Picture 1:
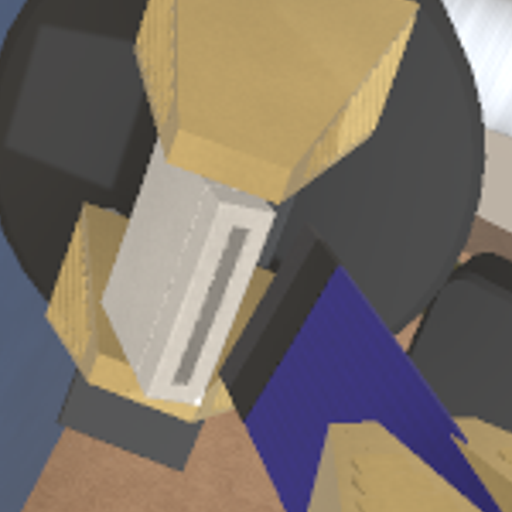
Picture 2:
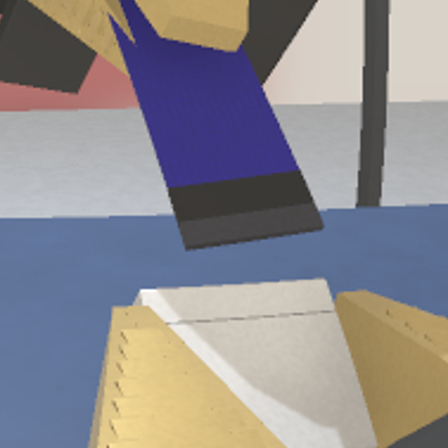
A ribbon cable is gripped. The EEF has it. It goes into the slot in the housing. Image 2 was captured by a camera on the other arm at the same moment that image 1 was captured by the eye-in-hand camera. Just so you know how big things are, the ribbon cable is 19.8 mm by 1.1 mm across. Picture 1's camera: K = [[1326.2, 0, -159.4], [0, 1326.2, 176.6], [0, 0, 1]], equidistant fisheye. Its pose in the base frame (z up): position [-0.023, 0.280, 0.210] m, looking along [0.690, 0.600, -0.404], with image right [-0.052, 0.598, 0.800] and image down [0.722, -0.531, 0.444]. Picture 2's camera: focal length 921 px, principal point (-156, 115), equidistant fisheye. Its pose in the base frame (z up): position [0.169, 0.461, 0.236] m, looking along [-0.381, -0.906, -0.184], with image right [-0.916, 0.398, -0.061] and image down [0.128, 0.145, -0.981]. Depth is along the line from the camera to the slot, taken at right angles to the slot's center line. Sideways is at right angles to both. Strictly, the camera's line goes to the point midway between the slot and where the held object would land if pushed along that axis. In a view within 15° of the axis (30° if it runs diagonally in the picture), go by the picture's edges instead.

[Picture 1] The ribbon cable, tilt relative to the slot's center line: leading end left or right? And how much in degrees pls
2° right

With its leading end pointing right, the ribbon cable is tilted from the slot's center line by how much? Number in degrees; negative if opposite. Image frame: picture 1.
2

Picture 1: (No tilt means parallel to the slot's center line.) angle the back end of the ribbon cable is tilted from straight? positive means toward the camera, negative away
+2°

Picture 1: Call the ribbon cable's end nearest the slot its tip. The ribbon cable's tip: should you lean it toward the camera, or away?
toward

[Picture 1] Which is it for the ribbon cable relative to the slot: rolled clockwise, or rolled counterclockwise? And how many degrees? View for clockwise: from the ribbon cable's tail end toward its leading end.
9° clockwise

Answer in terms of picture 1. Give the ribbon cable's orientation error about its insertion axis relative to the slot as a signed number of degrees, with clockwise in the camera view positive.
9°

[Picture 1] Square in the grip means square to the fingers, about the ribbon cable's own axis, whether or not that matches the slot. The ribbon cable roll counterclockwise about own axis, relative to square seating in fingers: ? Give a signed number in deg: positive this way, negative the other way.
-21

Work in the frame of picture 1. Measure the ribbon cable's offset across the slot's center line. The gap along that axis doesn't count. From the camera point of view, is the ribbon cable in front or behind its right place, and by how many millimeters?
In front, 2.4 mm

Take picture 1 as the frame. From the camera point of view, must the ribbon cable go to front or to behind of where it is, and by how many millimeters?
To behind, 2.4 mm
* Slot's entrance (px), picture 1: (211, 309)
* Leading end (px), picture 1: (265, 300)
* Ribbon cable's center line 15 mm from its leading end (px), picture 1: (308, 372)
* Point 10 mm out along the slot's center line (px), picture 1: (238, 354)
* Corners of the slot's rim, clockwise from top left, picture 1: (233, 228), (249, 231), (188, 386), (173, 384)
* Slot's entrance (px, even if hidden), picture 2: (226, 298)
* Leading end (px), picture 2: (256, 238)
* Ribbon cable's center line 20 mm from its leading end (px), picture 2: (215, 129)
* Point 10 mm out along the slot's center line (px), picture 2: (208, 234)
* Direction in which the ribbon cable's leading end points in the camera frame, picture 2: [0.01, 0.70, -0.72]
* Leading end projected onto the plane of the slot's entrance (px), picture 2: (272, 287)
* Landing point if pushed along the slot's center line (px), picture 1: (242, 267)
